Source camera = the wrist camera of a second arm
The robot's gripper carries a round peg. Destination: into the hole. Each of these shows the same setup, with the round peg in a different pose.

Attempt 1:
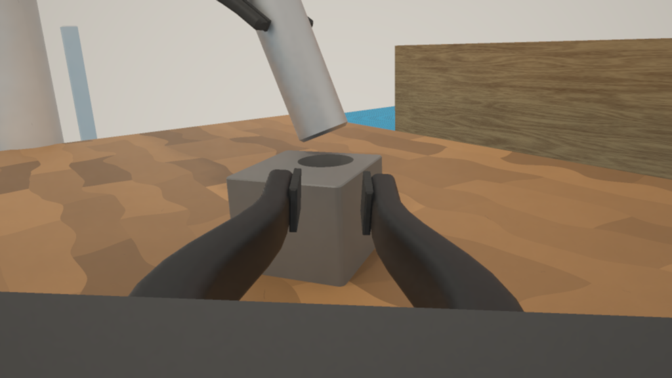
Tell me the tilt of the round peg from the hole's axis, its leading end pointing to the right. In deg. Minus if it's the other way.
+19
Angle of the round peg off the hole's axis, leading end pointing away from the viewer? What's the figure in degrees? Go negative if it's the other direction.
-10
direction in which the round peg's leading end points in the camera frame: [0.36, 0.92, 0.12]
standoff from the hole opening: 10.5 mm

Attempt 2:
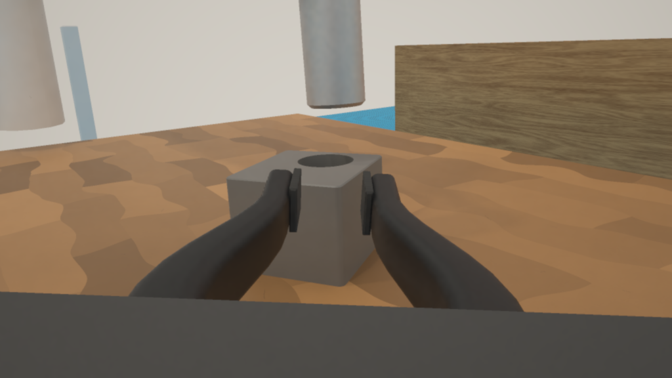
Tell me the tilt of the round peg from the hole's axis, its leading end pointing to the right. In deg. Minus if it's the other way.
+2
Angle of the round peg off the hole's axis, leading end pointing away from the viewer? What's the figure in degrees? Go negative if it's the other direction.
-2
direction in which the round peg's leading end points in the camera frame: [0.07, 0.97, 0.25]
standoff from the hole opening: 30.2 mm

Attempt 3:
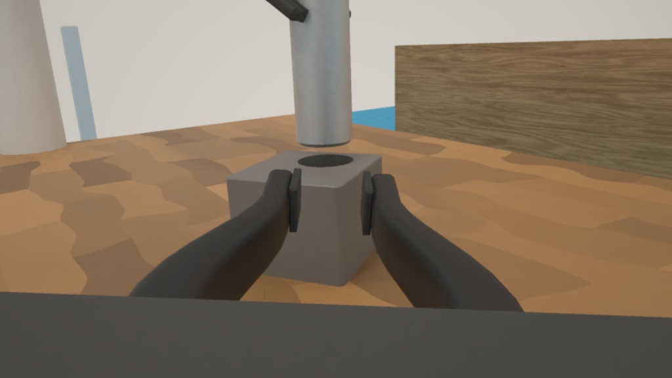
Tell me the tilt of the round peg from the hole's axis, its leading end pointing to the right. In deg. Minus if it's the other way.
0
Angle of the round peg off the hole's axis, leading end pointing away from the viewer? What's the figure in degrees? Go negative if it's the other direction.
0
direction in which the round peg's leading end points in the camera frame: [0.04, 0.96, 0.28]
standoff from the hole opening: 10.0 mm

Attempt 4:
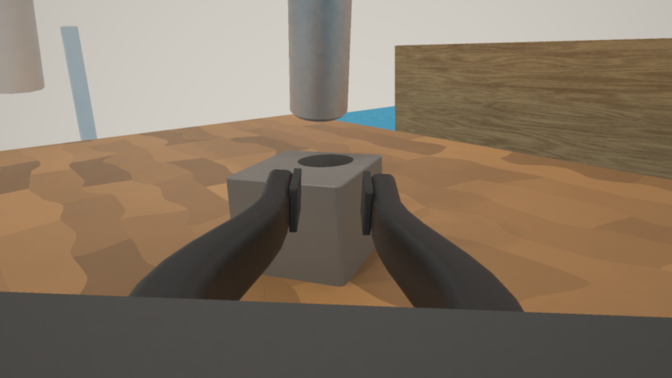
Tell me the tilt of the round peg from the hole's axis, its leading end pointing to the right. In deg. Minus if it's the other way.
-3
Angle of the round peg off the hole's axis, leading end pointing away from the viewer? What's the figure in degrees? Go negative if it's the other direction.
+13
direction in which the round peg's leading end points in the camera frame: [-0.03, 0.88, 0.48]
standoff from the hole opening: 26.6 mm

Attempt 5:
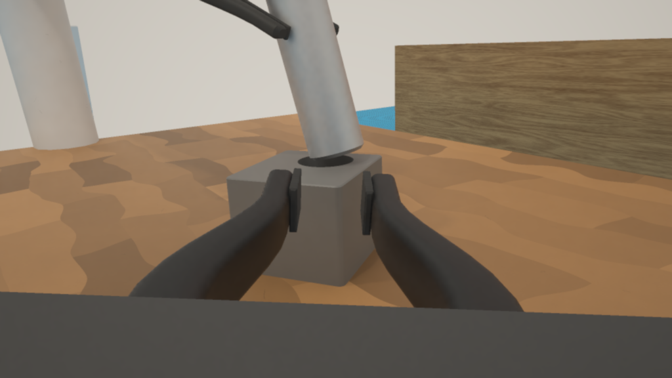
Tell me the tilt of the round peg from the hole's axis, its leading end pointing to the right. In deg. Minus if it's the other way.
+13
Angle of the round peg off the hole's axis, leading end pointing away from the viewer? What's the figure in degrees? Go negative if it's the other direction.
-6
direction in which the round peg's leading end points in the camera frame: [0.26, 0.95, 0.18]
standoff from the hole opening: 3.9 mm

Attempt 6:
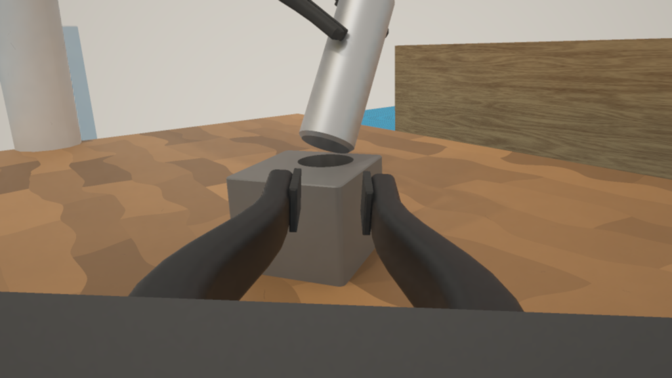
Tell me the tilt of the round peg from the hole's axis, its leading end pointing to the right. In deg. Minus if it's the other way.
-18
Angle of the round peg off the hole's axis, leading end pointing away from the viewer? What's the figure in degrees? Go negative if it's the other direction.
-26
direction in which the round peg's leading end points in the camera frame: [-0.27, 0.95, -0.16]
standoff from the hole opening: 10.1 mm

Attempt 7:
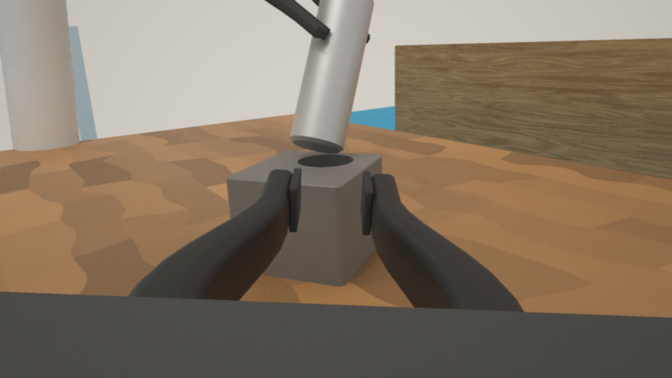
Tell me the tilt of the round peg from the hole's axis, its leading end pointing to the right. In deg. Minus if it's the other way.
-15
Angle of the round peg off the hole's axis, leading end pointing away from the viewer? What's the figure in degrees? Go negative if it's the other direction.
-22
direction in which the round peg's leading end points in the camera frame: [-0.20, 0.97, -0.11]
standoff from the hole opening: 7.0 mm

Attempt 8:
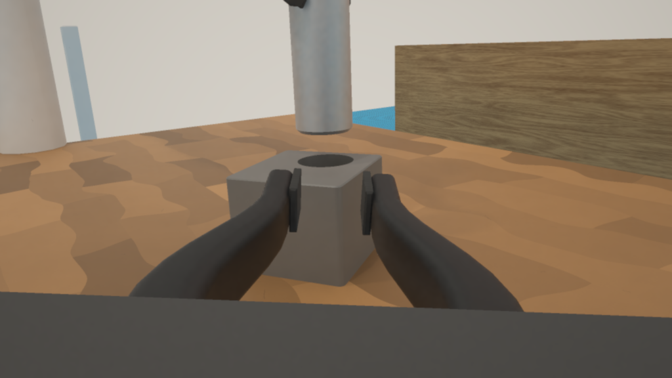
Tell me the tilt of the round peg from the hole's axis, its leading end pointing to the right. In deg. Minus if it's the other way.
0
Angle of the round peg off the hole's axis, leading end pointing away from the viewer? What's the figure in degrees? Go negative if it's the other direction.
0
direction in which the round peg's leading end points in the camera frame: [0.04, 0.96, 0.28]
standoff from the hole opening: 16.6 mm
